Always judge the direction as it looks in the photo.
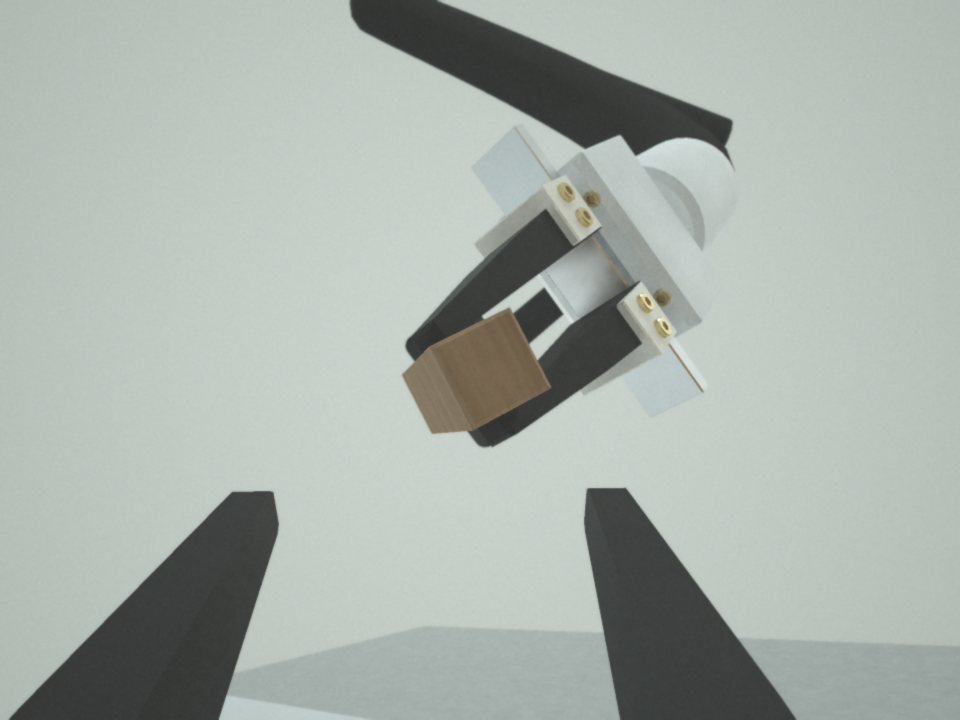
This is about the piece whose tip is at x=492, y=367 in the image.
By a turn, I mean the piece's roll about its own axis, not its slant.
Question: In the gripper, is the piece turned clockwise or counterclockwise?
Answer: clockwise

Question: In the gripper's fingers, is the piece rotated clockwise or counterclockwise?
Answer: clockwise
